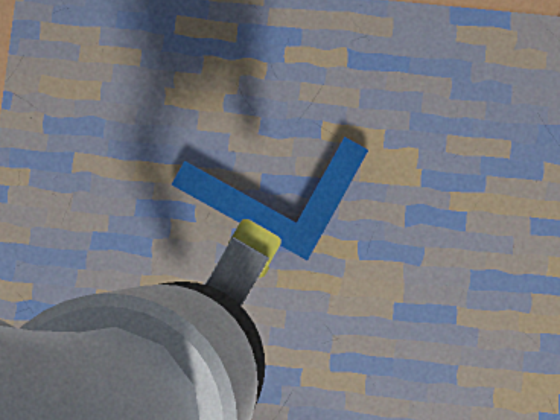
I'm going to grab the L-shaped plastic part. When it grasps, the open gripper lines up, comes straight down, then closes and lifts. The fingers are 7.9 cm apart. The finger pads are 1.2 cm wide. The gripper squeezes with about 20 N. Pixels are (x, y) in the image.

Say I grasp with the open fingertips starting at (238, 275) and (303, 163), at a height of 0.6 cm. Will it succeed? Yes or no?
Yes
